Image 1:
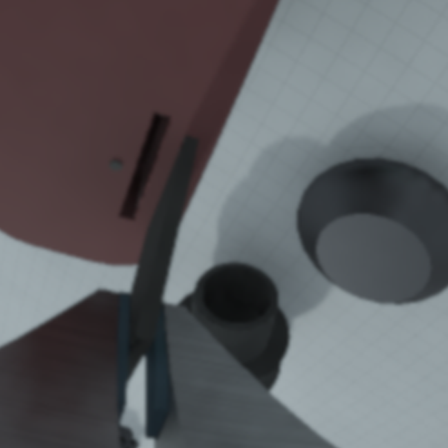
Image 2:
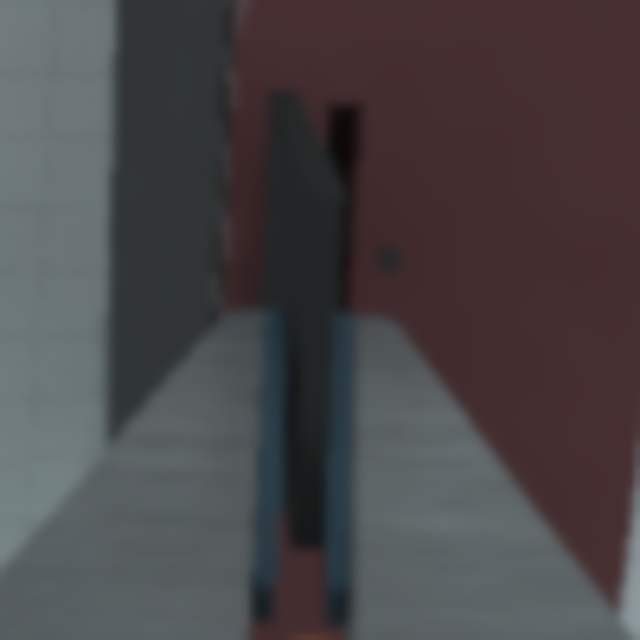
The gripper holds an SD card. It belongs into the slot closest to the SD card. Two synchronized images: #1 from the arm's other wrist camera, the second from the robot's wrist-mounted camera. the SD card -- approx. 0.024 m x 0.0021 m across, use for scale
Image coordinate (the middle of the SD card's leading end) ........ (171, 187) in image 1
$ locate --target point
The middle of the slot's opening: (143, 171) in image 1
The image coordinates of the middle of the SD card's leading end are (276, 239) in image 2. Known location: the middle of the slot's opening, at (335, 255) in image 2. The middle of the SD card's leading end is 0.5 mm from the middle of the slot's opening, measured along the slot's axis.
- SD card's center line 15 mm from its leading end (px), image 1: (151, 267)
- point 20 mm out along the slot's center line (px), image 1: (120, 281)
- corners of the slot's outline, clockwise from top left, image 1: (154, 113), (171, 117), (133, 220), (119, 216)
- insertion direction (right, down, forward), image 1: [0.17, -0.69, 0.70]
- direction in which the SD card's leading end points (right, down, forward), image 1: [0.23, -0.70, 0.68]
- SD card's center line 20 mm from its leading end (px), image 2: (299, 317)
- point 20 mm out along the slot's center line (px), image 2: (351, 341)
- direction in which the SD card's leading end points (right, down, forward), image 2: [-0.09, -0.30, 0.95]
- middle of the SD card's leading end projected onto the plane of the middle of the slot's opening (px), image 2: (276, 237)
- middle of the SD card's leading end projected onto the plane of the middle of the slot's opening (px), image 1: (171, 185)

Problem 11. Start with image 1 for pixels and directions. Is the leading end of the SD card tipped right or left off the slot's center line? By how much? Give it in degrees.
right, 3.4°

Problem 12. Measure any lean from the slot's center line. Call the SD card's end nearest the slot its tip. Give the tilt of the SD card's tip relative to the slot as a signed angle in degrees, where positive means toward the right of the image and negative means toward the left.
+3.4°

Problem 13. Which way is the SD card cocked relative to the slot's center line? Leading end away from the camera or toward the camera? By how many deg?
toward, 1.0°

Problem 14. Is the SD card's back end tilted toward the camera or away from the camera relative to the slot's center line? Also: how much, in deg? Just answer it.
away, 1.0°

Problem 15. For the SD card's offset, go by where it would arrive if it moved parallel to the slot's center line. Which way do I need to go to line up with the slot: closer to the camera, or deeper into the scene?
Closer to the camera.

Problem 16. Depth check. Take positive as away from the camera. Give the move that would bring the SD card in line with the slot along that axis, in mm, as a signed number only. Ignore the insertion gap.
-2

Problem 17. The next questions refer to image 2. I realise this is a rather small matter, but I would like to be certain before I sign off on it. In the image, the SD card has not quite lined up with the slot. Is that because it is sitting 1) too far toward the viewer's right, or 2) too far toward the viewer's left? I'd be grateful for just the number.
2
